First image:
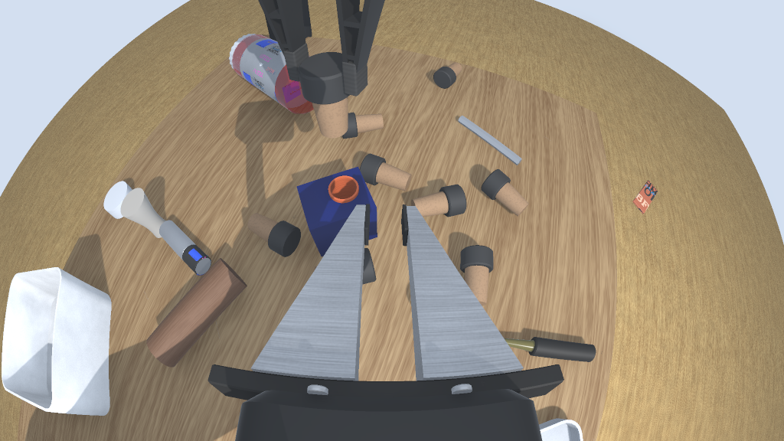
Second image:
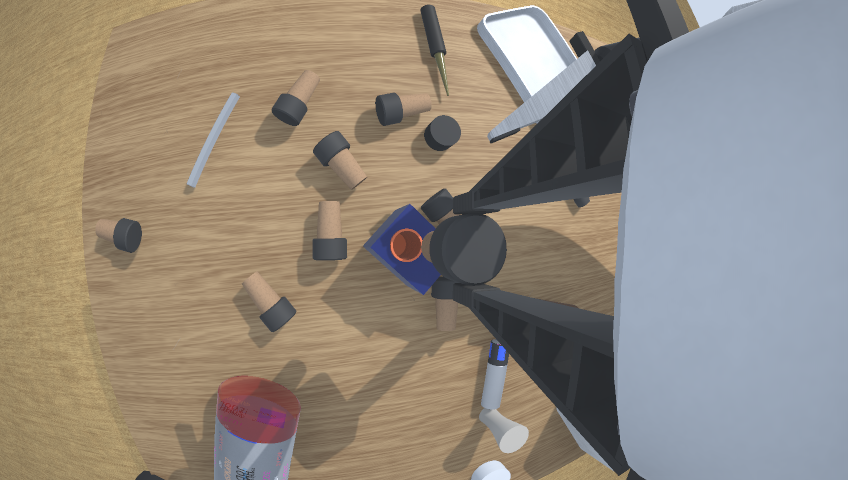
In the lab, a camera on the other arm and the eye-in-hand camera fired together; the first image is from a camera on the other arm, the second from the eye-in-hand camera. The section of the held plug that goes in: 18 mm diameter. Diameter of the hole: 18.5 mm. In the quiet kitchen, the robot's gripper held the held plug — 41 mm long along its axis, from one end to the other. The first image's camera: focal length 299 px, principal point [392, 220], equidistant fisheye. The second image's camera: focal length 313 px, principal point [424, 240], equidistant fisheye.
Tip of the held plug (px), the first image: [334, 128]
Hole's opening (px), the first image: [343, 187]
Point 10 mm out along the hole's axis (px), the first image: [341, 179]
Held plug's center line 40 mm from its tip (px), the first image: [325, 66]
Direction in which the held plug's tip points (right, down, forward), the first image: [-0.04, 0.49, 0.87]
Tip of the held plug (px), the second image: [436, 247]
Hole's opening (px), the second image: [407, 245]
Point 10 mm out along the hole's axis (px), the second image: [411, 245]
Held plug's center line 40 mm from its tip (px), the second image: [475, 249]
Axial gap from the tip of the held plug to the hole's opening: 56 mm
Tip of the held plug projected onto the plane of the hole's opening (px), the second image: [407, 245]
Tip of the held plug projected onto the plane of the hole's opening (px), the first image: [343, 187]
